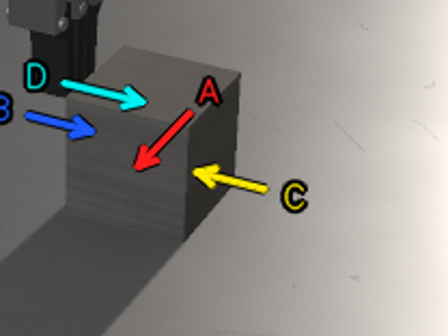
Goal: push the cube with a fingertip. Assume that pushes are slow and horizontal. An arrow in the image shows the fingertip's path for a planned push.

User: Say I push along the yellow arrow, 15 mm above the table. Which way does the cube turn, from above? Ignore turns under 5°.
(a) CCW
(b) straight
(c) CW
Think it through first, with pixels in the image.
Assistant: The push goes from [264, 189] to [197, 172].
In the image, it goes mostly left.
The center of mass is at [152, 142]. Projected to the push's height, it's at [152, 162].
The push's line passes through the center of mass.
Pushing left, through the center of mass, slides it with almost no turn.
Answer: b
